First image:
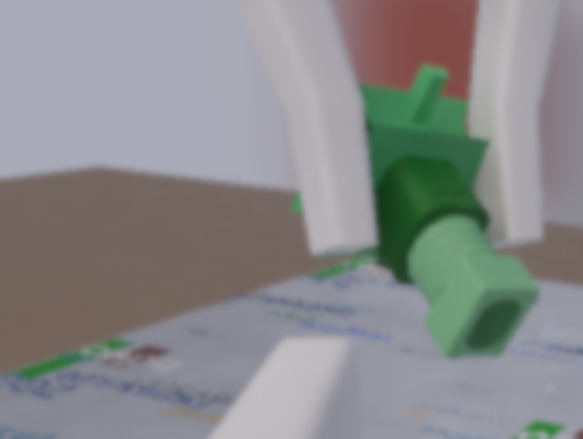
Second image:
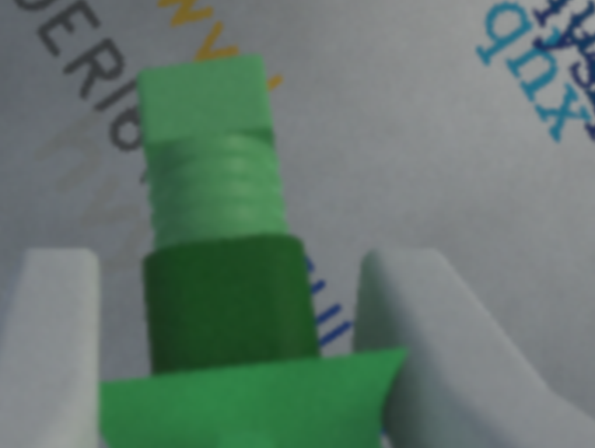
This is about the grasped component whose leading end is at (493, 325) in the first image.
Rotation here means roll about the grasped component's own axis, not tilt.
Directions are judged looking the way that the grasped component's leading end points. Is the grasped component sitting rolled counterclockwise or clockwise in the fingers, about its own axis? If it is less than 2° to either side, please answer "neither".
counterclockwise

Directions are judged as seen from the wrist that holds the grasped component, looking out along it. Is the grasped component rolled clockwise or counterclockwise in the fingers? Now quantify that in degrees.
counterclockwise, 9°

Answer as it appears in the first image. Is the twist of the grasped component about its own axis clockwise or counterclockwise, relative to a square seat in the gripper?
clockwise

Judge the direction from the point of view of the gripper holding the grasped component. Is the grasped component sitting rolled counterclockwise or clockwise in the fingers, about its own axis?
counterclockwise
